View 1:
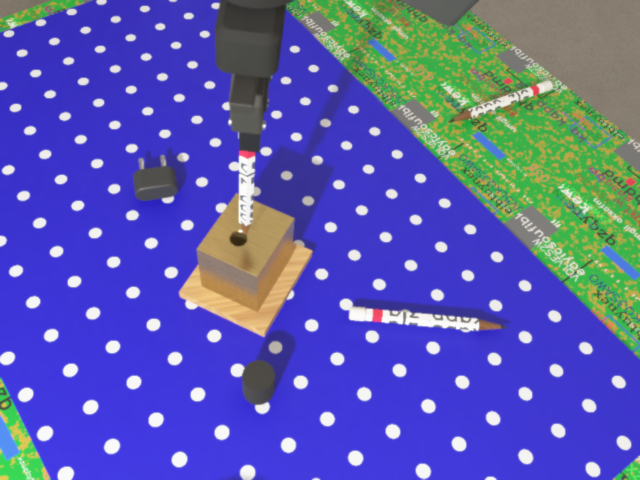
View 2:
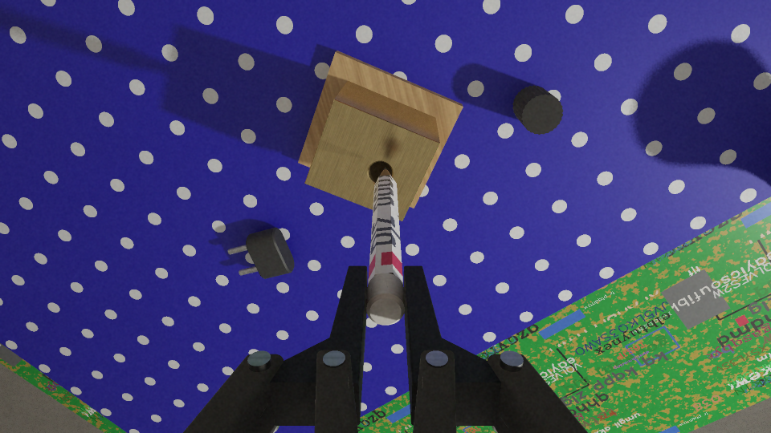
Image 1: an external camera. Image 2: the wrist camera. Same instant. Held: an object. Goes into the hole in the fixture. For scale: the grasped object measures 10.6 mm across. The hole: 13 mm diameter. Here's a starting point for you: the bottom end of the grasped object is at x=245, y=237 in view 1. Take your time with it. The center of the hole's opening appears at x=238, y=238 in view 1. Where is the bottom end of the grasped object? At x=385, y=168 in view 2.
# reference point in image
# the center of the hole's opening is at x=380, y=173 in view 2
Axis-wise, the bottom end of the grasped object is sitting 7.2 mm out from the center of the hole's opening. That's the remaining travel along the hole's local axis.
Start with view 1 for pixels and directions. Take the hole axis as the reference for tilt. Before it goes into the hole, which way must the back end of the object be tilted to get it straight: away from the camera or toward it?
The back end must be tilted 4° away from the camera.
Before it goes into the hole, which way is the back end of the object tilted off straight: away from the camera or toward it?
The back end is tilted 4° toward the camera.
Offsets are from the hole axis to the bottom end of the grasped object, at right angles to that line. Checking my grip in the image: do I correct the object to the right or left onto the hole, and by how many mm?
Left, 4.9 mm
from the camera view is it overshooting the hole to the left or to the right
to the right
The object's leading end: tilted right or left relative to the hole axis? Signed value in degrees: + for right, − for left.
-2
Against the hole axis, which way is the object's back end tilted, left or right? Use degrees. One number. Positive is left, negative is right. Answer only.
-2
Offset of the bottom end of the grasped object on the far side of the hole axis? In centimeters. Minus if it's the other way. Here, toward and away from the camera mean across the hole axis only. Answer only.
-0.40
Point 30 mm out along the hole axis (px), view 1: x=237, y=214
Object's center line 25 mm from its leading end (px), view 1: x=245, y=218
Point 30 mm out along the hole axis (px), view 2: x=376, y=195
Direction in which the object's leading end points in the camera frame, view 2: [0.00, -0.41, 0.91]
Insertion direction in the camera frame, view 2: [0.06, -0.44, 0.90]
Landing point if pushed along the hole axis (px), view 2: x=386, y=163
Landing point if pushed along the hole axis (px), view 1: x=245, y=242
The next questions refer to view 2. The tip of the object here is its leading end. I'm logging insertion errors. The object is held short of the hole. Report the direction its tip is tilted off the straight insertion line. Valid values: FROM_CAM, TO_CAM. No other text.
FROM_CAM
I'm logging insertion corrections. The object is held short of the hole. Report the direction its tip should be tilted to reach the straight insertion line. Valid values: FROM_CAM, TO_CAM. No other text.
TO_CAM
